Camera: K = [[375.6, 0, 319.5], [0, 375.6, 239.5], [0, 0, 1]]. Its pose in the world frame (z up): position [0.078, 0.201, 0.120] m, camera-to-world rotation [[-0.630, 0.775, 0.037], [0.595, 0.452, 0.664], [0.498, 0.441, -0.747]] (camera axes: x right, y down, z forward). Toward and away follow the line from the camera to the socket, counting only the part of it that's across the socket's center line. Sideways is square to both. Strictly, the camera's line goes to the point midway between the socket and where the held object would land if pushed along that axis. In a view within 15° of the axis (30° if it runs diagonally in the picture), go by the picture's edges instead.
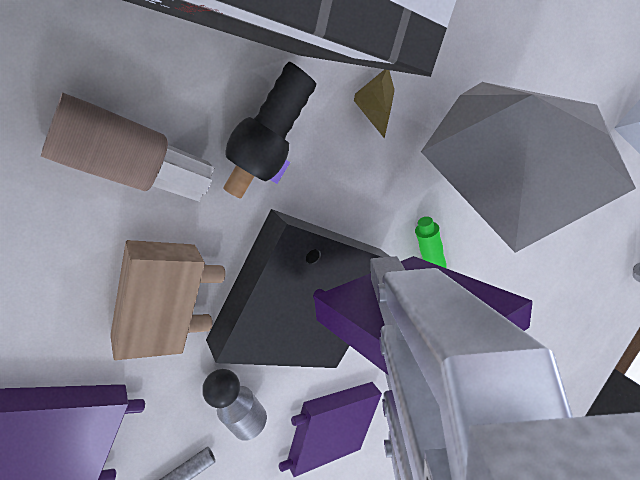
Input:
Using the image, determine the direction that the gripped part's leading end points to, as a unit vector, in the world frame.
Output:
[0.19, 0.10, -0.98]

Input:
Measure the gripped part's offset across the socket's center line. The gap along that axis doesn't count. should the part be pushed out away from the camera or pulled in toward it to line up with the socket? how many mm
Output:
pulled in toward the camera, 2.6 mm

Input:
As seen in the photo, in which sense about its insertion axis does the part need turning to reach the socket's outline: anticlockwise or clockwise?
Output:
clockwise

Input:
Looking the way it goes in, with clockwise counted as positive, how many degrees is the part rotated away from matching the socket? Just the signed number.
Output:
-31.5

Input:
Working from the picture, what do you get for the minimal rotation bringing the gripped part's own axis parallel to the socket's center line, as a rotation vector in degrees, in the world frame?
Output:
[-5, 11, 0]

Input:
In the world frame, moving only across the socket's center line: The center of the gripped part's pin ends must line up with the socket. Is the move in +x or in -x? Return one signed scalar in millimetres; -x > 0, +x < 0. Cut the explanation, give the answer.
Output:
1.4

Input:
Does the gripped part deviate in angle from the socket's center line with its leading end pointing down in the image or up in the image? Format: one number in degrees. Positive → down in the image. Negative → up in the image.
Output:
10.3

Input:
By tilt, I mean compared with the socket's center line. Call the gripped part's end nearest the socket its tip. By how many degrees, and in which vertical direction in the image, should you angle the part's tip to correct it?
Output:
10.3° up

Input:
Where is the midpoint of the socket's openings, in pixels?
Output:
[346, 266]

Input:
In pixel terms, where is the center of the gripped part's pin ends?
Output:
[355, 279]

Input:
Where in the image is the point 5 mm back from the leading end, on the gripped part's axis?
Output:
[363, 283]

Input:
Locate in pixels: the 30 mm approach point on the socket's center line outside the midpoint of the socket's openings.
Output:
[393, 308]

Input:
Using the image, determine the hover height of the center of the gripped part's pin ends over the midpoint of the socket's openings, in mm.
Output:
5.9 mm

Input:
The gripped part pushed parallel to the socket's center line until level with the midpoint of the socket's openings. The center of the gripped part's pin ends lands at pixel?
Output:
[347, 271]

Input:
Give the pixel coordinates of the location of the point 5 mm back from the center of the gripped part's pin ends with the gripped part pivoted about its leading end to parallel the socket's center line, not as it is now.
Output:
[362, 285]
